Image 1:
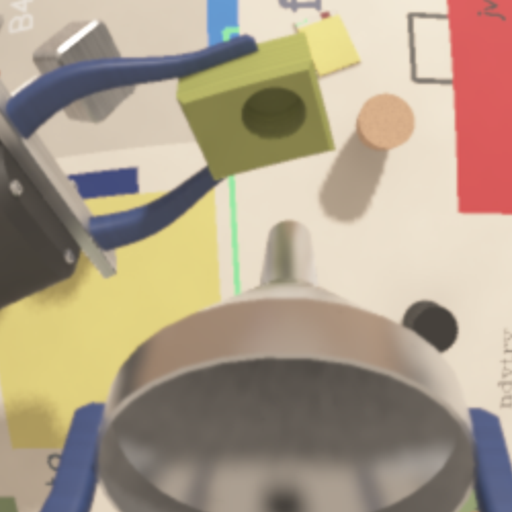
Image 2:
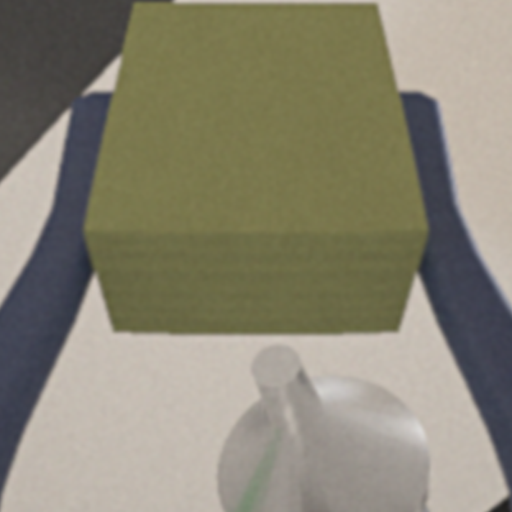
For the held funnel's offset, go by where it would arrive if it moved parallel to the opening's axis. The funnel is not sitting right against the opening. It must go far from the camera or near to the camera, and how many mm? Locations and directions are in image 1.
Far from the camera, by 1.0 mm.
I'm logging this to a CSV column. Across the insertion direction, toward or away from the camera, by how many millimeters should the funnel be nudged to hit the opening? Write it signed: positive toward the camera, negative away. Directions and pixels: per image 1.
-1.0
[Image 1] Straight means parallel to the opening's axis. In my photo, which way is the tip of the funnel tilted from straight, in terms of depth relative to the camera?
Away from the camera
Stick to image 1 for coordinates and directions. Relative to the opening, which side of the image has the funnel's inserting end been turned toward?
Right
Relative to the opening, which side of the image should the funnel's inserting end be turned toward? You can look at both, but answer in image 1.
Left
